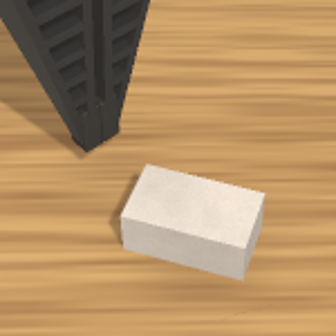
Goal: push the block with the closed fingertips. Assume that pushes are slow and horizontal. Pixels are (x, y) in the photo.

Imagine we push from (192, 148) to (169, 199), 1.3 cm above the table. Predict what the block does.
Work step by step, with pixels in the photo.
In the photo, it goes mostly down.
The center of mass is at (193, 221). Projected to the push's height, it's at (193, 214).
The push's line passes left of the center of mass.
Pushing down, left of the center of mass, turns it counterclockwise.
Answer: It slides, and turns counterclockwise by about 35° (seen from above).
